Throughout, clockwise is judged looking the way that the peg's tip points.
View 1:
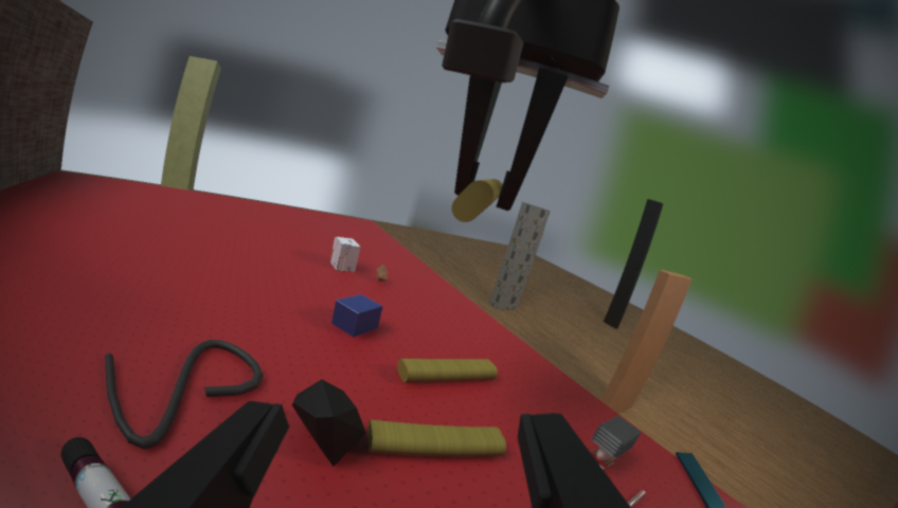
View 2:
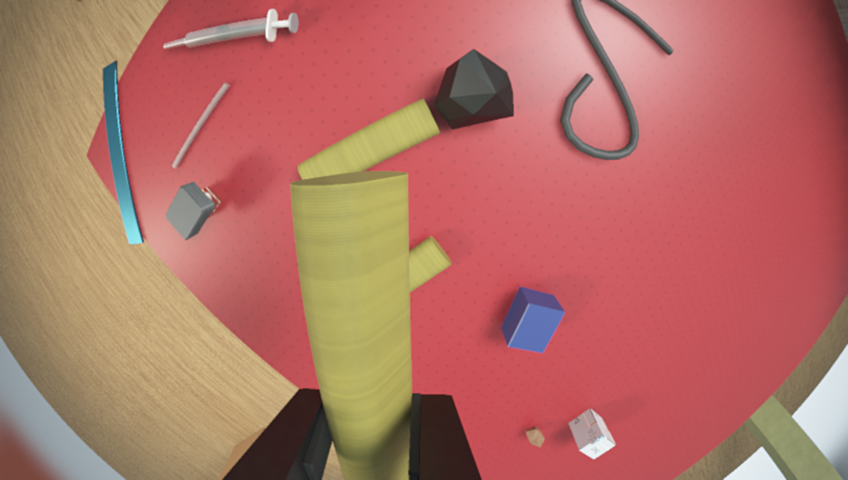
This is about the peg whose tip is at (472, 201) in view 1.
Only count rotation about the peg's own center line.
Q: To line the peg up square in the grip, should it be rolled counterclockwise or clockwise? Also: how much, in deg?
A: Clockwise, 28 degrees
